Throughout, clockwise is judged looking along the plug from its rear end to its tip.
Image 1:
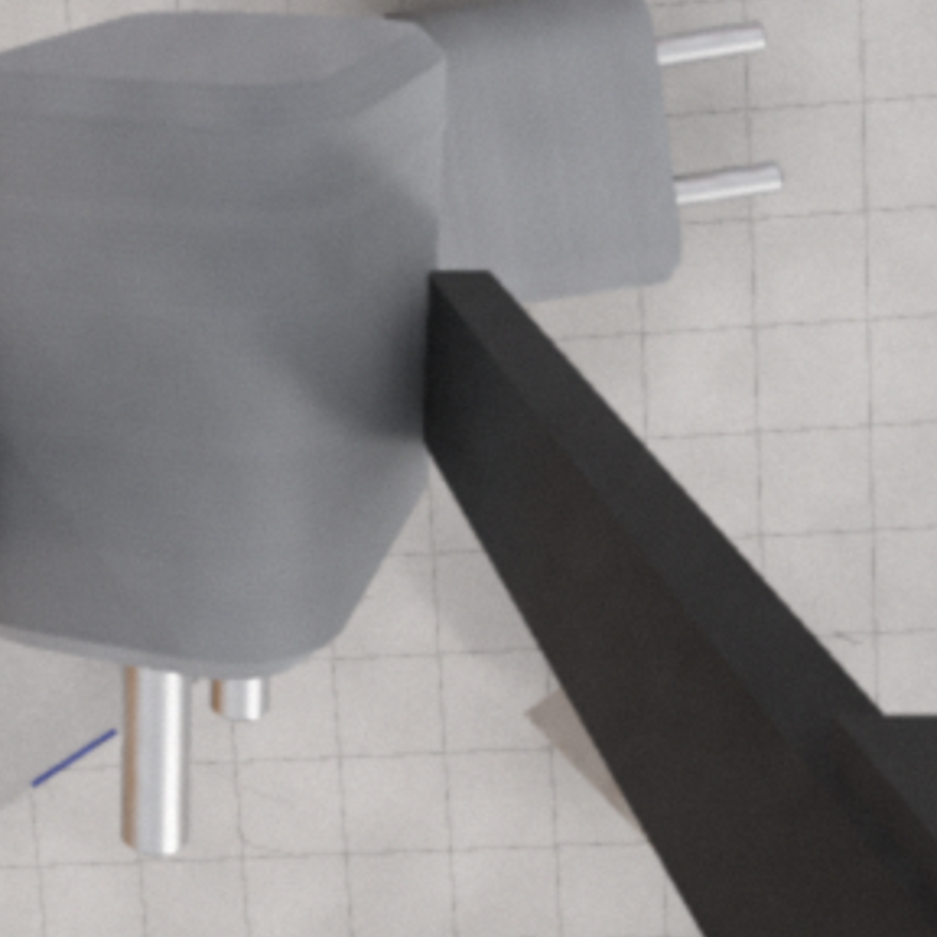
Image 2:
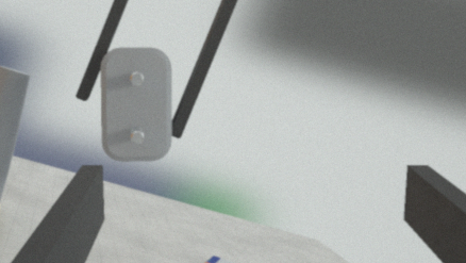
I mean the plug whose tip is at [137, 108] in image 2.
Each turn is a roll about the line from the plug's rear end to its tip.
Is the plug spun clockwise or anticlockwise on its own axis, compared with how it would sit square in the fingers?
clockwise
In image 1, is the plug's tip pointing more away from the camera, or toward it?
away
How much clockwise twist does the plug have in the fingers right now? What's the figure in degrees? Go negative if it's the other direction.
22
